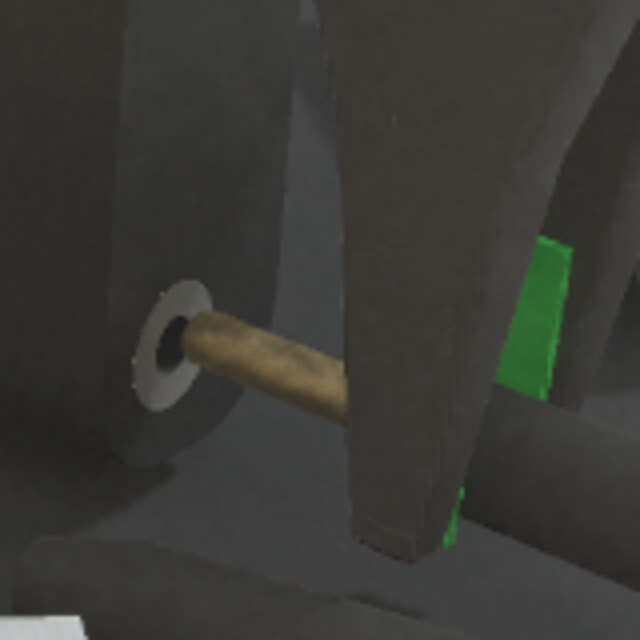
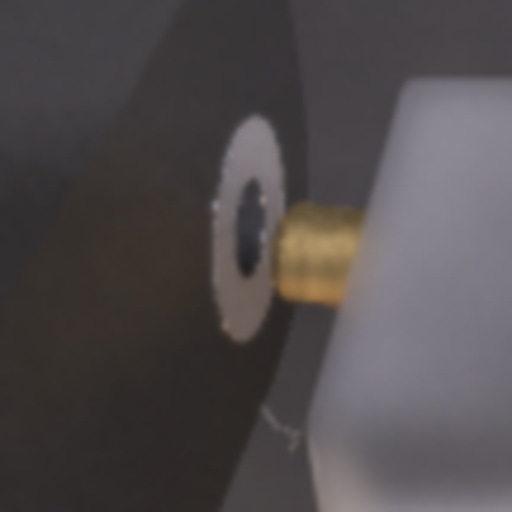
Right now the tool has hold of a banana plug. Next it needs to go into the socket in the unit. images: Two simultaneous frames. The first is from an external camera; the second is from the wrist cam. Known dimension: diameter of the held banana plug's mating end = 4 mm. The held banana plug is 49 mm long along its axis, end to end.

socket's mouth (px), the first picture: (173, 344)
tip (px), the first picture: (194, 333)
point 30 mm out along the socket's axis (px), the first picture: (550, 479)
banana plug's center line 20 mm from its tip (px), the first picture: (428, 429)
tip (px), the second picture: (278, 248)
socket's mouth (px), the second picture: (249, 228)
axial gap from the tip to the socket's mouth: 1.7 mm
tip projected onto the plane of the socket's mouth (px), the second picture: (240, 246)
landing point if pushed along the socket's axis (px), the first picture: (174, 326)
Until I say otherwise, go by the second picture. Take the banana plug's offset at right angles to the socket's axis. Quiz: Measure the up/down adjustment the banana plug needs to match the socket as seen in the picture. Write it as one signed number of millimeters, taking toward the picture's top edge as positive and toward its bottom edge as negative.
+0.8 mm
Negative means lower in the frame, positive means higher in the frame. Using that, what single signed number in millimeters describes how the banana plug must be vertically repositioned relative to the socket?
+0.8 mm
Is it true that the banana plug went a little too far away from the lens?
No
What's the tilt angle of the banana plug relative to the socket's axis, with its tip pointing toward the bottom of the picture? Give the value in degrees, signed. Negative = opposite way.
-4
